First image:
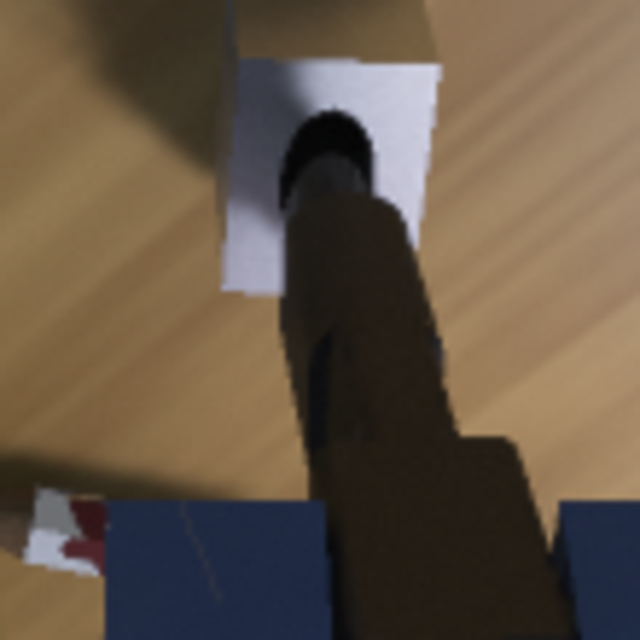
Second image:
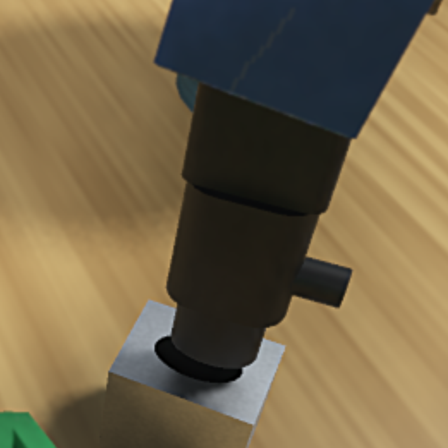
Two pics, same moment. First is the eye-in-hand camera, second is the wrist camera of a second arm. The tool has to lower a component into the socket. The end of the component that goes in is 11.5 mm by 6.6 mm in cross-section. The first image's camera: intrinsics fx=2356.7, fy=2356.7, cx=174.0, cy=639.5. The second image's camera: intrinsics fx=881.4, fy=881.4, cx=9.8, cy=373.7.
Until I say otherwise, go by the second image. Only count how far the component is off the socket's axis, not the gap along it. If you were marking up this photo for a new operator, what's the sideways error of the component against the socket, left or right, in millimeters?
Right, 1 mm
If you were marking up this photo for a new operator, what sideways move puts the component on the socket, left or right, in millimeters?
Left, 1 mm
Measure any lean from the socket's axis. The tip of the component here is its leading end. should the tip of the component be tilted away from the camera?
yes
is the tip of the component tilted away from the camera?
no
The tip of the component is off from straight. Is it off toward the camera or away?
toward
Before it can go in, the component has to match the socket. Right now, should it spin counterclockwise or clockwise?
clockwise
